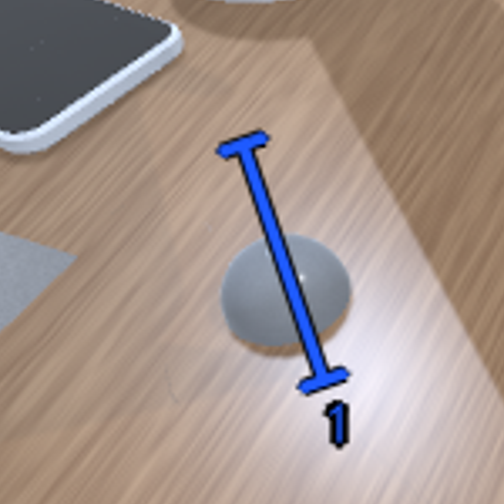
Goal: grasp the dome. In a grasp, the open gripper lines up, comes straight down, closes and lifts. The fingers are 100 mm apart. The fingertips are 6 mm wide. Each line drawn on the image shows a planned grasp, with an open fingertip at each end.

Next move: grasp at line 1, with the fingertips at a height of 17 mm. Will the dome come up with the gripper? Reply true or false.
false
